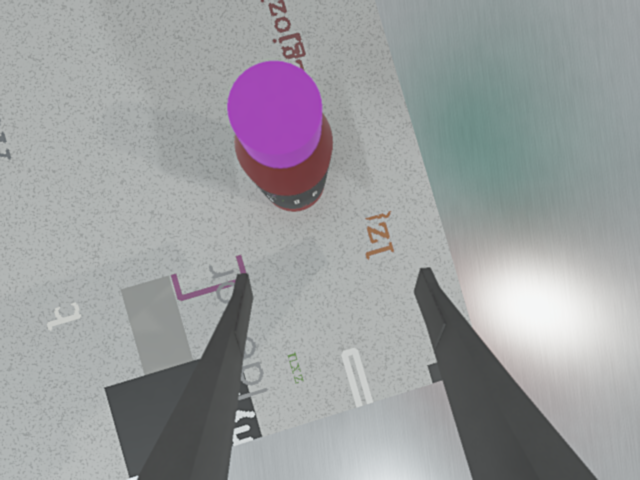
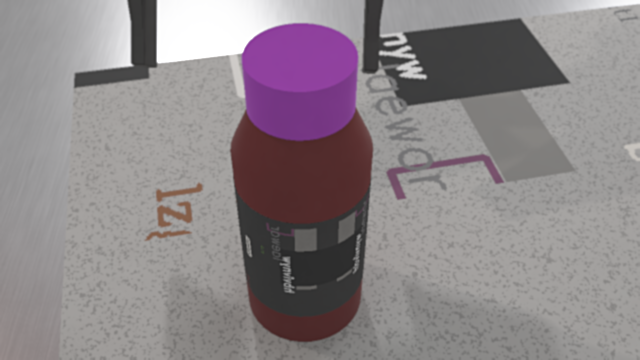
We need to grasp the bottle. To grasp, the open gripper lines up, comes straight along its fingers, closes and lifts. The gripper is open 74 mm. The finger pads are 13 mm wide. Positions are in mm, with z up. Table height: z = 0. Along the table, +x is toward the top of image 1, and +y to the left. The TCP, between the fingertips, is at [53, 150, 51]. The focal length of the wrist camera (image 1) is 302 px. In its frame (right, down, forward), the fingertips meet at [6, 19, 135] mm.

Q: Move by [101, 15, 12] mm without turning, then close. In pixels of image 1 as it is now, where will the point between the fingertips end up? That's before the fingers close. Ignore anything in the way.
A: [300, 42]

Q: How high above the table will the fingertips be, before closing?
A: 63 mm

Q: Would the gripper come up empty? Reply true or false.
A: false
